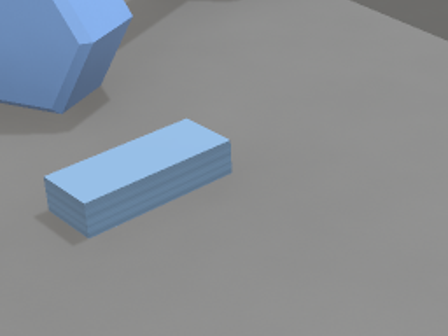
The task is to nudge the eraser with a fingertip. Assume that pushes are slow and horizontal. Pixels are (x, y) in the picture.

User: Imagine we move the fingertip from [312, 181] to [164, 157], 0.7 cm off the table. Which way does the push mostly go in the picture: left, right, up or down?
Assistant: left

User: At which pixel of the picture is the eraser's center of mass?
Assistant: [141, 174]

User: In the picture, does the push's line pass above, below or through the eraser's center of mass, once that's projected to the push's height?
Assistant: Above it

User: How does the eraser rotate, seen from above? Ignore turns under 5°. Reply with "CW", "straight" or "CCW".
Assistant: CCW
